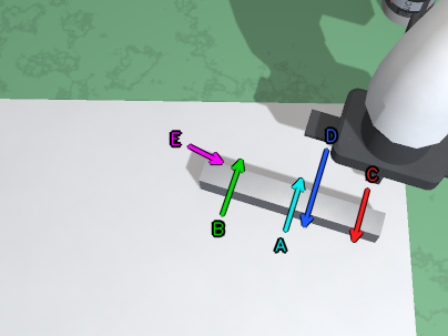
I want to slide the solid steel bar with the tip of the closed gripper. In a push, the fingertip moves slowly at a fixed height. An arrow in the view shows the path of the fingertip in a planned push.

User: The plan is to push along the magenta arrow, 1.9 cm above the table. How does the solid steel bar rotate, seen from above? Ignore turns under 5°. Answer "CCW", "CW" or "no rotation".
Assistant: no rotation
